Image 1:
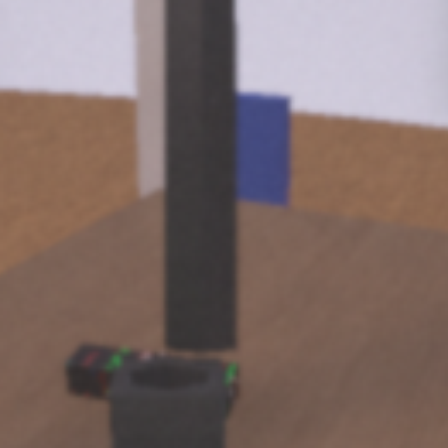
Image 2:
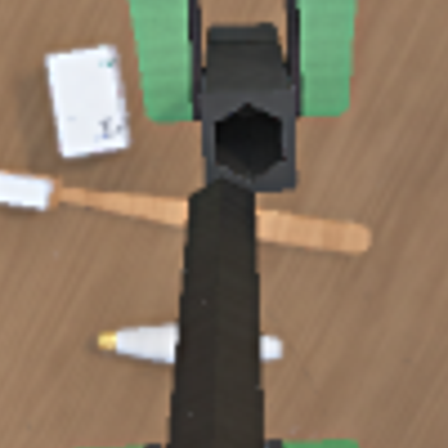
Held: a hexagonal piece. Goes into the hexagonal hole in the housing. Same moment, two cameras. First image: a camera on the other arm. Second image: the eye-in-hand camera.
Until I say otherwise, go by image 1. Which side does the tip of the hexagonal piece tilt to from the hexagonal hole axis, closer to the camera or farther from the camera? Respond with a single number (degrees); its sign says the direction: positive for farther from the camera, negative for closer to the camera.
-6
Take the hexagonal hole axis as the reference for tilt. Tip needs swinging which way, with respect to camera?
Away from the camera.
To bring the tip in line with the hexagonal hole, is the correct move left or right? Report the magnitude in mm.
Left, 4.1 mm
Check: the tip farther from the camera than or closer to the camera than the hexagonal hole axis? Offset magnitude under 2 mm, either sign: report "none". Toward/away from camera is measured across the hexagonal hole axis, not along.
Farther
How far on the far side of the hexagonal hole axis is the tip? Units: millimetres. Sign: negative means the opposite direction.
9.5
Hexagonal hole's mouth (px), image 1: (168, 375)
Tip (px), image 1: (201, 347)
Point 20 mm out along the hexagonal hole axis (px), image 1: (164, 205)
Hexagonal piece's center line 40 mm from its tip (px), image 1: (200, 39)
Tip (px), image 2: (223, 211)
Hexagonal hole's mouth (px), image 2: (249, 142)
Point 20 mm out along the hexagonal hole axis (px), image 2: (252, 190)
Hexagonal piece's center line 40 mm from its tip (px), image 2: (219, 380)
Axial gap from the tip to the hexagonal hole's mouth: 0.7 mm
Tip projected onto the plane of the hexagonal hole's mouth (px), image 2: (223, 209)
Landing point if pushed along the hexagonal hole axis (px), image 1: (201, 352)
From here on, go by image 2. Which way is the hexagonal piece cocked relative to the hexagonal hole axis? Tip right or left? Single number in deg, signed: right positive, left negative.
1
